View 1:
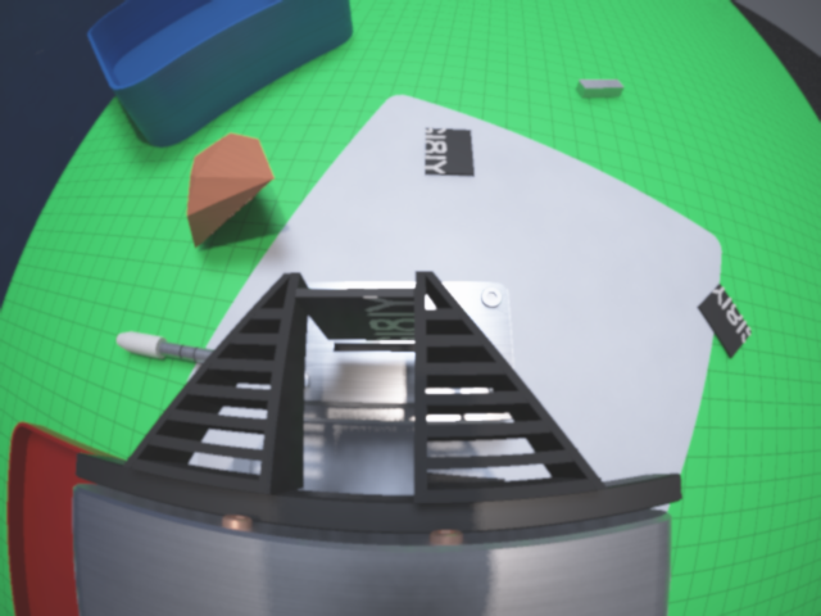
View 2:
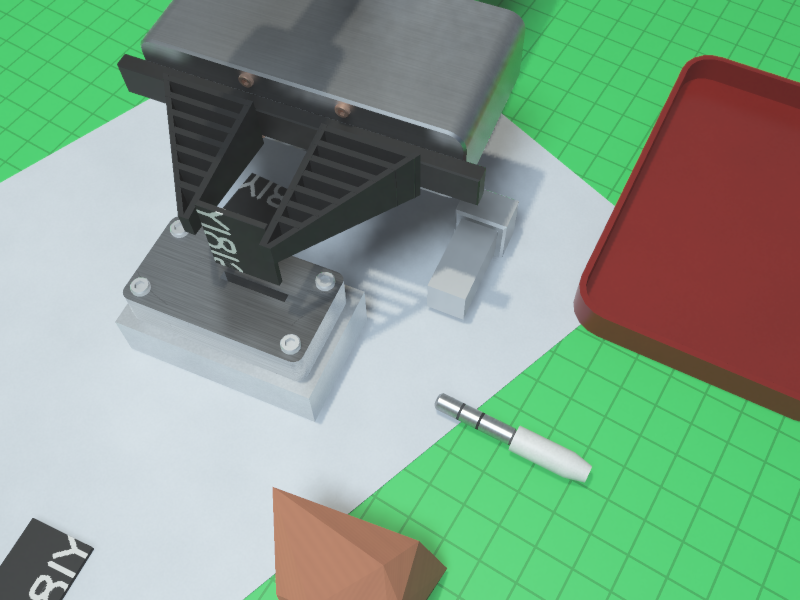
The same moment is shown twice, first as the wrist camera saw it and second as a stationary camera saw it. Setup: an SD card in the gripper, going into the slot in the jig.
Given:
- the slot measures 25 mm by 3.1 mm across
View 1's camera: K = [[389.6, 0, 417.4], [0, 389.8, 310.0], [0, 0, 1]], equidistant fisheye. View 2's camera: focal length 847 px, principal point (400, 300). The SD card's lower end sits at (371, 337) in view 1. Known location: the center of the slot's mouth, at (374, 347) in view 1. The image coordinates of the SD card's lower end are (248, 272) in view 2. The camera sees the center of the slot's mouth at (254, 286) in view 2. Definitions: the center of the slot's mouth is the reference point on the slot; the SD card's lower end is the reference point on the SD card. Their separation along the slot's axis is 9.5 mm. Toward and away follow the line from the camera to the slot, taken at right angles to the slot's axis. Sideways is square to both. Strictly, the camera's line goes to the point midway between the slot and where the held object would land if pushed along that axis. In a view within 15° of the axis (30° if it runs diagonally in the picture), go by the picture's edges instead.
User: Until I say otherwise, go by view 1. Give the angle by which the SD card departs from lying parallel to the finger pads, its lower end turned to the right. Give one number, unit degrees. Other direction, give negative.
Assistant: 0
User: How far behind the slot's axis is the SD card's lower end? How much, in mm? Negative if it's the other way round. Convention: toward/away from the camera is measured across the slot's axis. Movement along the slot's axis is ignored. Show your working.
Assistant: View 1: lower end at (371, 337), slot at (374, 347)
View 2: lower end at (248, 272), slot at (254, 286)
Let g be the gap along the axis, d the offset away from view 1's camera, and s the offset to the right in view 1
s ≈ 0.1 mm
In view 1 it looks 2.8 mm out along the axis: 0.28 g + 0.96 d = 2.8
In view 2 it looks 5.0 mm out along the axis: 0.55 g - 0.79 d + 0.27 s = 5.0
Solving: g = 9.3 mm, d = 0.2 mm
Answer: 0.2
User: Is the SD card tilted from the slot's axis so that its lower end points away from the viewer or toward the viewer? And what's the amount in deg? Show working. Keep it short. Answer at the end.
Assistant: Lower end at (371, 337)
30 mm back along its center line: (354, 296)
If it were straight, that would be at (354, 295)
The difference has a component of 0.8 px toward the viewer
At about 4.55 px/mm, that's 0.8 / 4.55 = 0.2 mm
Its tail end leans asin(0.2 / 30) = 0° that way
Answer: 0°
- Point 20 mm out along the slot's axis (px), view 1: (366, 326)
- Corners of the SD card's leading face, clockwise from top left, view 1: (328, 333), (415, 334), (415, 341), (327, 340)
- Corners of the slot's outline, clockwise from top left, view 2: (224, 271), (288, 294), (284, 302), (219, 278)
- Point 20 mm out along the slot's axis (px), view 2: (243, 253)
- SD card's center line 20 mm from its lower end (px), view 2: (238, 237)
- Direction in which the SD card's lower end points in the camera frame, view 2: [0.02, 0.51, 0.86]
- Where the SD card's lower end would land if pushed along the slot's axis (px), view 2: (253, 287)
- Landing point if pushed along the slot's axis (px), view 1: (374, 346)
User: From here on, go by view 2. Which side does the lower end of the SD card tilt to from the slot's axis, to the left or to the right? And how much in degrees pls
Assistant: 0°
